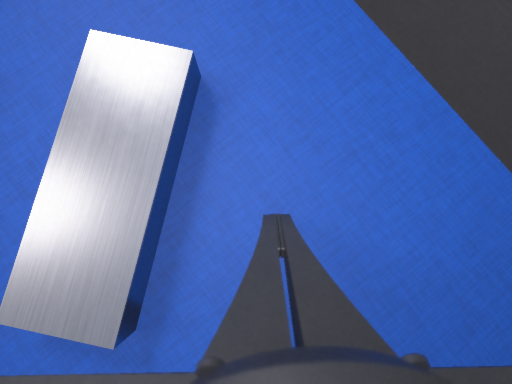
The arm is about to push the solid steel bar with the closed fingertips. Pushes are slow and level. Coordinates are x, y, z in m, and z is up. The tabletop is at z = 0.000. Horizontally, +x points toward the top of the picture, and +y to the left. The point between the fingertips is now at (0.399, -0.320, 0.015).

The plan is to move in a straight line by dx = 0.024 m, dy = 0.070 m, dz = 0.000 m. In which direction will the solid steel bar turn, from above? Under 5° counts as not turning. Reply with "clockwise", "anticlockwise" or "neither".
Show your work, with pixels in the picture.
The push goes from (276, 217) to (106, 159).
In the picture, it goes mostly left.
The center of mass is at (113, 181). Projected to the push's height, it's at (107, 179).
The push's line passes above the center of mass.
Pushing left, above the center of mass, turns it counterclockwise.
Answer: anticlockwise

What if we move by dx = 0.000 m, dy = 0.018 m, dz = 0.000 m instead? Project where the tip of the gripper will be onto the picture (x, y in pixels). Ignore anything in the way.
(231, 217)

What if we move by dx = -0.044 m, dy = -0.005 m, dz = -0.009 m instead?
(287, 325)

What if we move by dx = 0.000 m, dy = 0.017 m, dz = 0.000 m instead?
(234, 217)

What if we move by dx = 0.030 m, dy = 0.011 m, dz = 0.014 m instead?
(249, 135)

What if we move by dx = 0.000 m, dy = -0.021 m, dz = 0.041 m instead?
(370, 211)

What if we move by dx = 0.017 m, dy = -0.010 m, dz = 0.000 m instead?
(298, 176)
